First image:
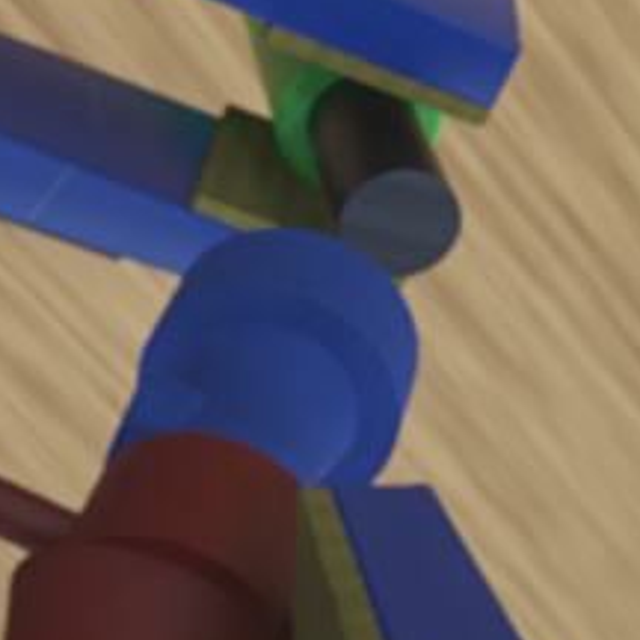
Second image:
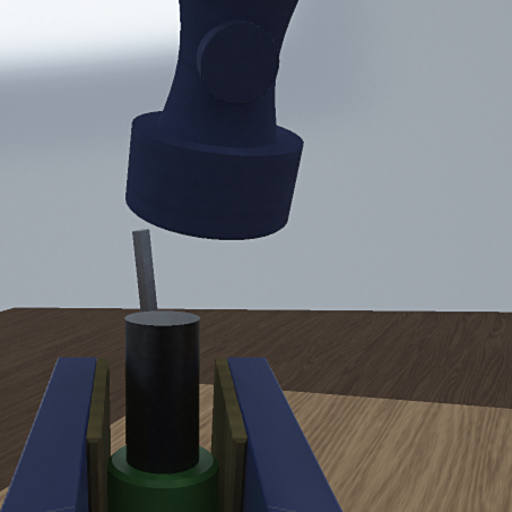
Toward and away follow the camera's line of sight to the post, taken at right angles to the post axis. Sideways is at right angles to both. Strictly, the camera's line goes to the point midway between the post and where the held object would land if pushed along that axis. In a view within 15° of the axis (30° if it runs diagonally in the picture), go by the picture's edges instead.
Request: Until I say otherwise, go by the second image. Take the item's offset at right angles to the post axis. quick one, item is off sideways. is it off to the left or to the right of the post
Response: to the right

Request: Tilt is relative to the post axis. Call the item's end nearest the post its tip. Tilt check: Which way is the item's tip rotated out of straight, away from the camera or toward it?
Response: The tip is rotated 18.7° away from the camera.

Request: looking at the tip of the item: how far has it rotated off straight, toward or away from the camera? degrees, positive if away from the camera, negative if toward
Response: +18.7°

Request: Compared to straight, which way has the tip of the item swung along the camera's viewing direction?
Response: Away from the camera

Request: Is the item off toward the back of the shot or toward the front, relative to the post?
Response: Toward the front

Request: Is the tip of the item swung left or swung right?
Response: It's swung left.

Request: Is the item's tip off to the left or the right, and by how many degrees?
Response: The left, 6.8°
